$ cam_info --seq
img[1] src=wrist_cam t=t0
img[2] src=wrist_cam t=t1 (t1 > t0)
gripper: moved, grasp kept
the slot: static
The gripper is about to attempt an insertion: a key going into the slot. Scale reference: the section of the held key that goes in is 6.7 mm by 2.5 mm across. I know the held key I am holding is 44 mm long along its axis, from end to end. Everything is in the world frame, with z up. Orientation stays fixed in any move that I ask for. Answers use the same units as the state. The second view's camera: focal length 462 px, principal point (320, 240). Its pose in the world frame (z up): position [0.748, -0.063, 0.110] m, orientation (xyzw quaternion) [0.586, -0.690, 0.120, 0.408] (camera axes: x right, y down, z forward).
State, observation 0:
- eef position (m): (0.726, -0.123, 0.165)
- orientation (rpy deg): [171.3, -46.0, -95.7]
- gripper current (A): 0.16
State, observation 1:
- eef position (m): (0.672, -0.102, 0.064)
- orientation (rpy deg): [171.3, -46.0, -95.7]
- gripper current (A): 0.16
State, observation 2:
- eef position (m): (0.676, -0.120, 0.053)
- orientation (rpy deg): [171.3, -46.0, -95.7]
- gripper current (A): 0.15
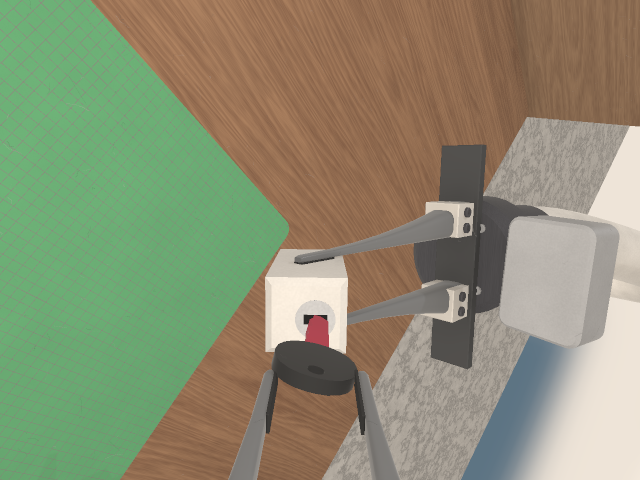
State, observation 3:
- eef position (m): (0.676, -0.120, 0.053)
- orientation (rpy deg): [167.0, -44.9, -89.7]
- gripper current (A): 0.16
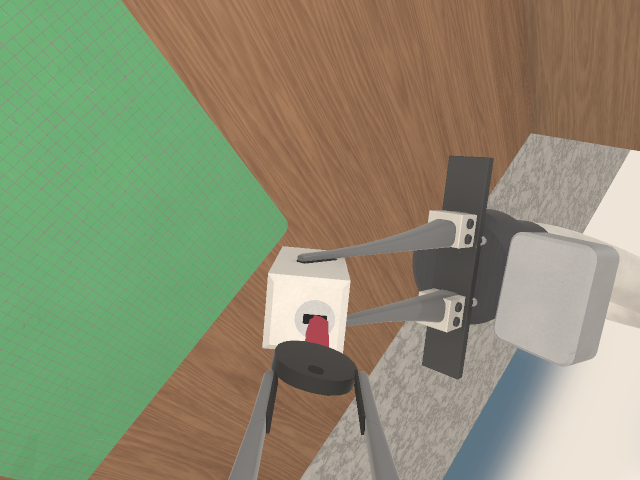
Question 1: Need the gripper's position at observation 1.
(0.672, -0.102, 0.064)
